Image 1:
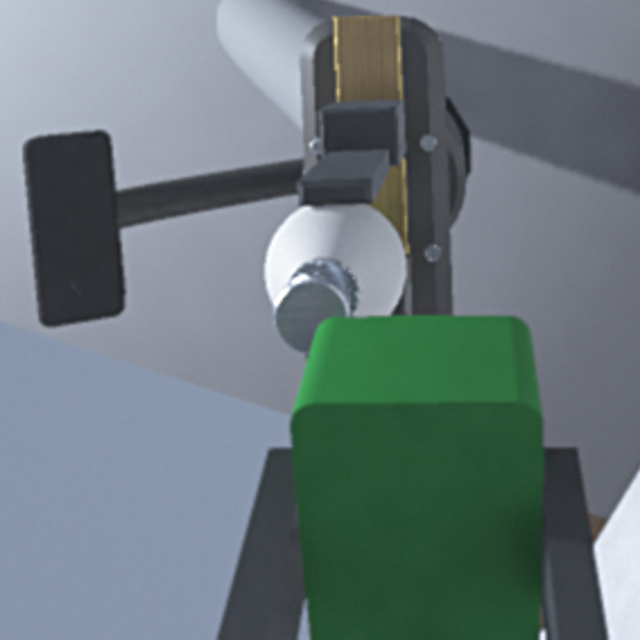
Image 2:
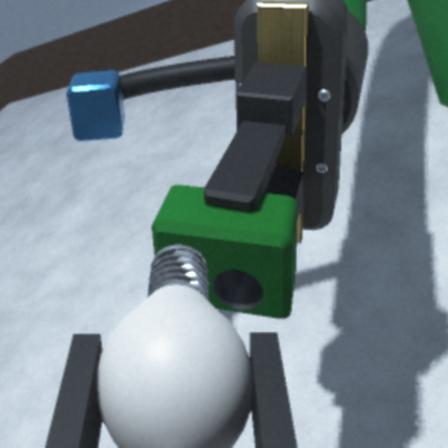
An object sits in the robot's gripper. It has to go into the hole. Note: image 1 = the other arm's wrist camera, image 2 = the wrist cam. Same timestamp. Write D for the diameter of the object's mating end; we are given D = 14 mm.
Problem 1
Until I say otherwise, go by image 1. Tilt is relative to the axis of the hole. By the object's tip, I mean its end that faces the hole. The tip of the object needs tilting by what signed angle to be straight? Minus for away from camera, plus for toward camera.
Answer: -14°

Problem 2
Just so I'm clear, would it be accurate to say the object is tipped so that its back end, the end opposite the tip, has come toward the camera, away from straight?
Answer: No

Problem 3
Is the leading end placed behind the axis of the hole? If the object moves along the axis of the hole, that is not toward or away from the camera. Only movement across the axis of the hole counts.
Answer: no

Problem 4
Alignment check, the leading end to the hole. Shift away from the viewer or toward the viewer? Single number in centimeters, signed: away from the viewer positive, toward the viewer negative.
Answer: 0.55
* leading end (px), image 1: (311, 317)
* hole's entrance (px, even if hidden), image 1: (457, 453)
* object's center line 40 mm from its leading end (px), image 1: (342, 257)
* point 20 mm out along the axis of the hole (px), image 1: (457, 371)
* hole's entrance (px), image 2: (237, 290)
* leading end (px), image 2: (179, 266)
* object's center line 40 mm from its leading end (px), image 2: (173, 422)
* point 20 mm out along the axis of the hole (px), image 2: (224, 346)
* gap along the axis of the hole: 2.16 cm
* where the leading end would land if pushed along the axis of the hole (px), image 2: (199, 213)
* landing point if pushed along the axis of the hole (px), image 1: (285, 399)
